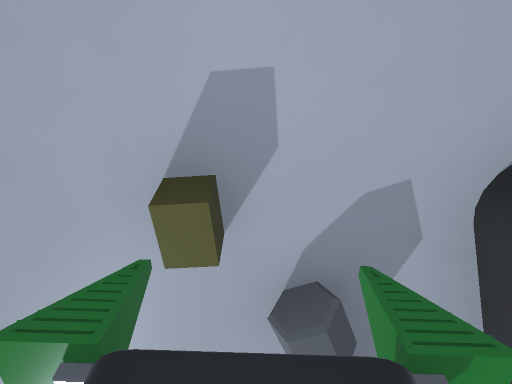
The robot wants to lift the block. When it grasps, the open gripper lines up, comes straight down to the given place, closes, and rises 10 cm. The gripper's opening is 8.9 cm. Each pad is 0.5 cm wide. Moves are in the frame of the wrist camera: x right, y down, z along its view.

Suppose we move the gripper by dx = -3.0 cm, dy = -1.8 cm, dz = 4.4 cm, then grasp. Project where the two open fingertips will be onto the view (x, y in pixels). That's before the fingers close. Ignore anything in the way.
(120, 215) and (281, 220)

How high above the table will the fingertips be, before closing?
1.0 cm

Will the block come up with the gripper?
Yes
